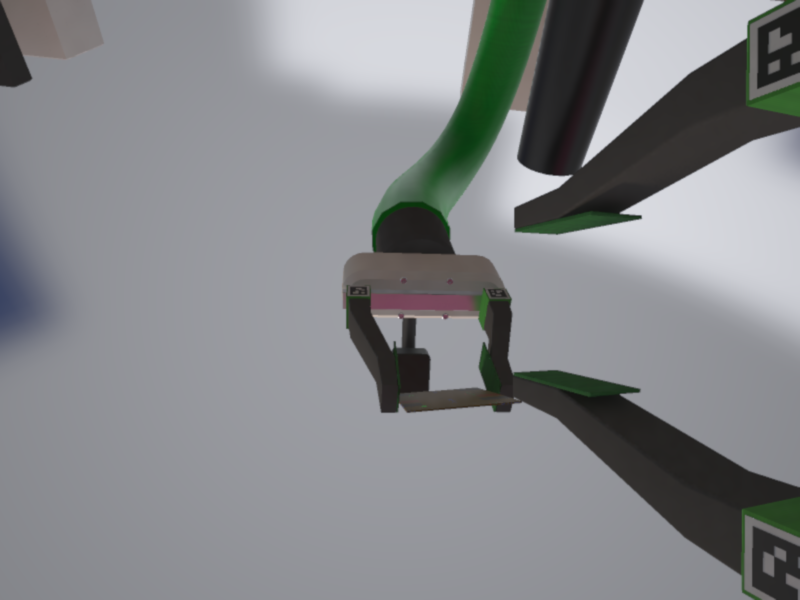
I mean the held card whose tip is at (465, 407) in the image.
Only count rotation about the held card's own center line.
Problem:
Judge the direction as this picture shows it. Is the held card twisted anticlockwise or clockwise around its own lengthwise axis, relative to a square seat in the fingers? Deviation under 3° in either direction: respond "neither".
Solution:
anticlockwise
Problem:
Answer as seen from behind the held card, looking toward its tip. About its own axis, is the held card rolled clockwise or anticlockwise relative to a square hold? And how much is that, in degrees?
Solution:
clockwise, 5°
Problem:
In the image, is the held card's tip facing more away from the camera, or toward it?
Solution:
toward
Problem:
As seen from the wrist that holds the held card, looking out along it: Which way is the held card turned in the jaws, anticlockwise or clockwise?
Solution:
clockwise
